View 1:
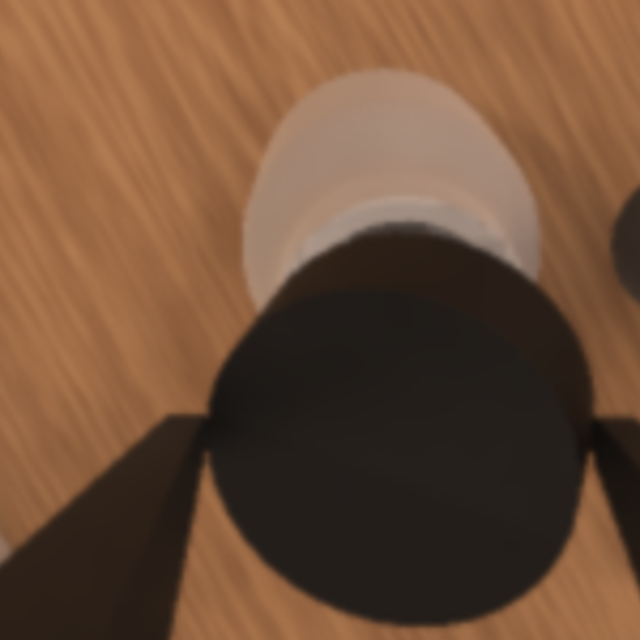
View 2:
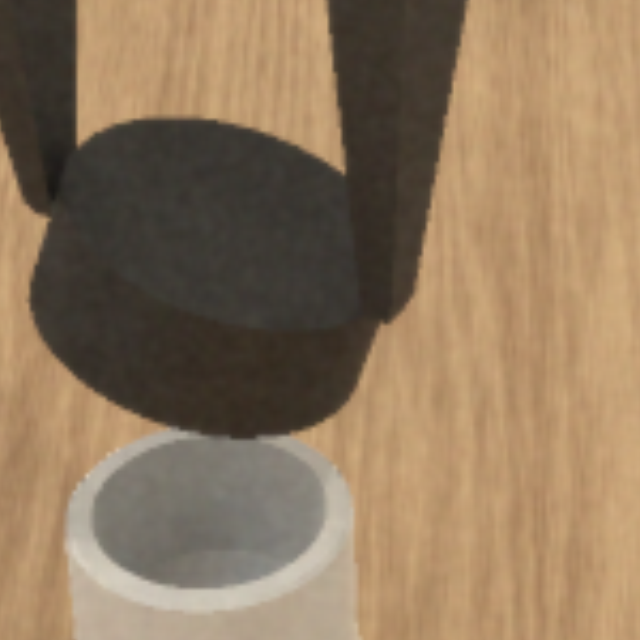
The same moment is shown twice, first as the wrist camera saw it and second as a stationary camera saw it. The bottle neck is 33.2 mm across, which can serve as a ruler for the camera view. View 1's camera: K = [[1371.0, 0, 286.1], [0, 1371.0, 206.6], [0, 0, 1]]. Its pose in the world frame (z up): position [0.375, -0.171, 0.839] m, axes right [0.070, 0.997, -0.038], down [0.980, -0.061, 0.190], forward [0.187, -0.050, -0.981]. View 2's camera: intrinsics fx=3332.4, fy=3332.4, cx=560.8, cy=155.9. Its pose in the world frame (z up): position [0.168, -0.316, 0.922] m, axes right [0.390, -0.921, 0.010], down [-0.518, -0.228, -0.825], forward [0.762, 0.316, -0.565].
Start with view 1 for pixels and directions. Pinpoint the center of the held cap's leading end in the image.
(417, 393)

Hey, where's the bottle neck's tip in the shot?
(403, 325)

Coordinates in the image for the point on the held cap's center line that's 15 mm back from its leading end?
(385, 464)

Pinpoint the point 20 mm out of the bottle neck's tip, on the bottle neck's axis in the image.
(411, 374)

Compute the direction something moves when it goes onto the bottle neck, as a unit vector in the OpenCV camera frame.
[0.04, -0.19, 0.98]

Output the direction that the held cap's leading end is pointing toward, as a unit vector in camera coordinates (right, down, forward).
[0.30, -0.34, 0.89]

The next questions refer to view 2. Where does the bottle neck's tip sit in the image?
(209, 510)

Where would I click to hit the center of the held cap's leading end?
(196, 328)

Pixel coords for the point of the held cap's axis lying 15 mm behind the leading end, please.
(232, 221)

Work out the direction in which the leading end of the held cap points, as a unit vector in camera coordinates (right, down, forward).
[-0.32, 0.80, 0.51]

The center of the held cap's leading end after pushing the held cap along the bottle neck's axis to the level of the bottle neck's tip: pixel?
(208, 508)

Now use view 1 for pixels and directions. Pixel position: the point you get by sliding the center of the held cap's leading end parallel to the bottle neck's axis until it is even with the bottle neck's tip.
(406, 327)

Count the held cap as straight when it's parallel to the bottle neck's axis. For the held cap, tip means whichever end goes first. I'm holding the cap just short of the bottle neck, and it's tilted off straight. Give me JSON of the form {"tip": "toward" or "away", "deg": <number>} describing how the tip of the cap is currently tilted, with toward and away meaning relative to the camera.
{"tip": "toward", "deg": 7.0}

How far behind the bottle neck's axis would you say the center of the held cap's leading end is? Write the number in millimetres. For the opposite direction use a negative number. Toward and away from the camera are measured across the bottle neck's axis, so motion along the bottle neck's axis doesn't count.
+0.3

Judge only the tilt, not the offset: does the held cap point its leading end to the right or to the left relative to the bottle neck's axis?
right

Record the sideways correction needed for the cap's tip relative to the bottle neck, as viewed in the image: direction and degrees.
Left, 16.6°
